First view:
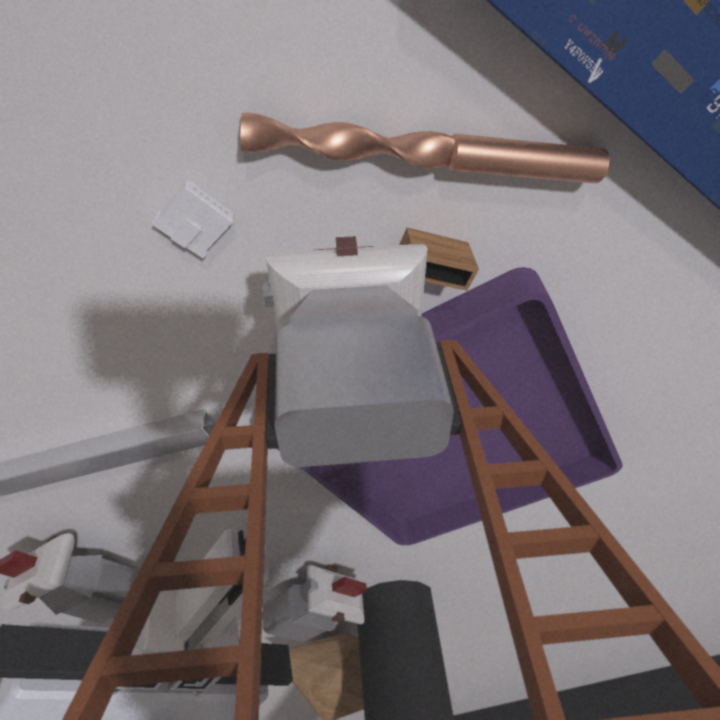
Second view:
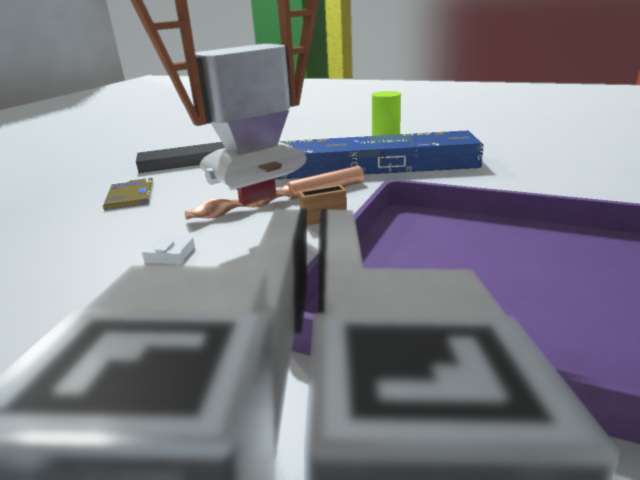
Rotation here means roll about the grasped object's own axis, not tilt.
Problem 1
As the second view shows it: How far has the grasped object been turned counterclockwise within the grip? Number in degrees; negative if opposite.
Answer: 0
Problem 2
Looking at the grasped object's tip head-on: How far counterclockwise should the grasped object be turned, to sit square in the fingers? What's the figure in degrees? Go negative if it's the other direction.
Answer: 0
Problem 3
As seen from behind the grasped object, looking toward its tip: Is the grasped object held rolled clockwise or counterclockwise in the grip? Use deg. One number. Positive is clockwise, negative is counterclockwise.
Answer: 0
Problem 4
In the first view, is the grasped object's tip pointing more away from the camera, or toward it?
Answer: away
